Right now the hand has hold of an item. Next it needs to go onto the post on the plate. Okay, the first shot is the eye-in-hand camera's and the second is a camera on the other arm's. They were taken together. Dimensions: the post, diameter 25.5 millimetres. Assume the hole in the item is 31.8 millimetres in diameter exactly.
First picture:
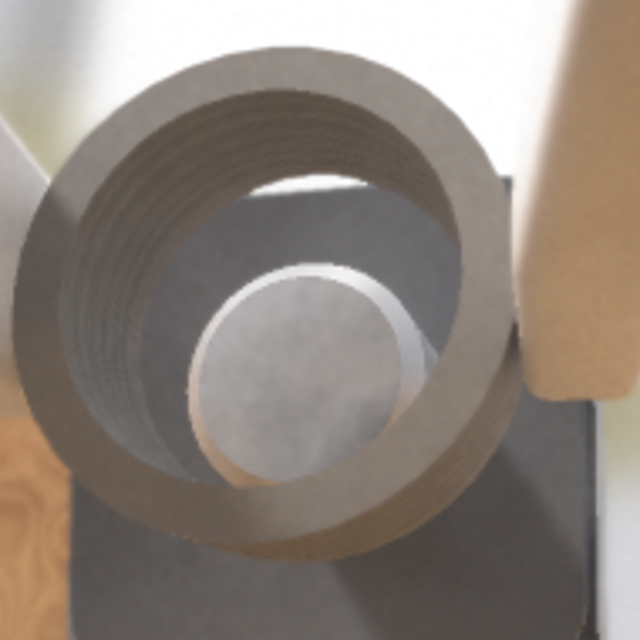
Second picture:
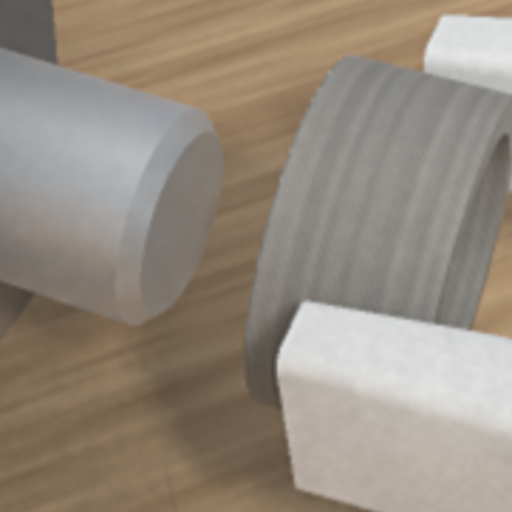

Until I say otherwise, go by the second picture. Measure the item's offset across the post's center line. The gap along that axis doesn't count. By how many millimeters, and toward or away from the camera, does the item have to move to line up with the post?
3 mm toward the camera.

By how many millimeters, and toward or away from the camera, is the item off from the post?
3 mm away from the camera.

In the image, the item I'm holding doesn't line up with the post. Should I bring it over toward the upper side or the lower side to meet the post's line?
lower

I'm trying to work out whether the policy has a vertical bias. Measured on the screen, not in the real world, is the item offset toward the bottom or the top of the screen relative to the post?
Top

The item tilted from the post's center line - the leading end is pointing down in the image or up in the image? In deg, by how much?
down, 2.5°

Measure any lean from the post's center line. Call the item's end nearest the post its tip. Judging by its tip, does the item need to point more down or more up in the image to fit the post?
up

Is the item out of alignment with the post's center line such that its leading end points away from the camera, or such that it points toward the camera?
toward

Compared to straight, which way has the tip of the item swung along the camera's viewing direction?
Toward the camera
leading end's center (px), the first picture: (305, 340)
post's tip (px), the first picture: (297, 377)
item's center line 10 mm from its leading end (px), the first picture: (279, 310)
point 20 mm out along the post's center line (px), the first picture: (232, 326)
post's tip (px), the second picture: (183, 223)
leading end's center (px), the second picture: (306, 230)
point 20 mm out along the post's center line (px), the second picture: (349, 277)
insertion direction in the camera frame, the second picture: [-0.92, -0.30, 0.27]
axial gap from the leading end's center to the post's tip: 13 mm
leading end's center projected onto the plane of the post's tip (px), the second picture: (200, 196)
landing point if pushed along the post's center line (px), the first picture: (341, 372)
